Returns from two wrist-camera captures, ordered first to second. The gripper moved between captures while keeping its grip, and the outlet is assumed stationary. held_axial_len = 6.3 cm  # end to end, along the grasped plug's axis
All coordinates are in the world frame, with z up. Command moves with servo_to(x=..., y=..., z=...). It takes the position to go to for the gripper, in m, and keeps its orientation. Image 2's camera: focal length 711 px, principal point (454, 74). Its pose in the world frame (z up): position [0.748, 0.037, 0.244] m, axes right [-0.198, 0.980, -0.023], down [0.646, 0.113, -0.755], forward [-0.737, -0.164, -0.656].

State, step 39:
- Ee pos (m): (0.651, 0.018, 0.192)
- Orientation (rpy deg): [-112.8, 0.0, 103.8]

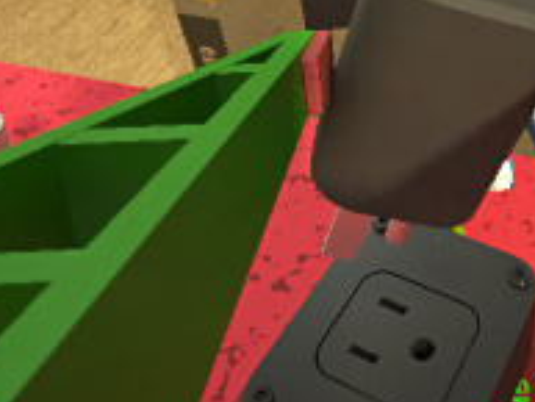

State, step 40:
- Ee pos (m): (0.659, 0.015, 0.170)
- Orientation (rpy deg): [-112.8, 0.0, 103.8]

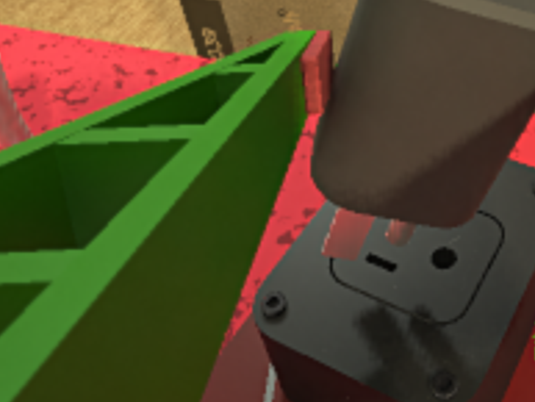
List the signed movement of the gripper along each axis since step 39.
(0.008, -0.003, -0.022)

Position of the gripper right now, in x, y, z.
(0.659, 0.015, 0.170)

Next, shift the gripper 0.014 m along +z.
servo_to(x=0.659, y=0.015, z=0.184)
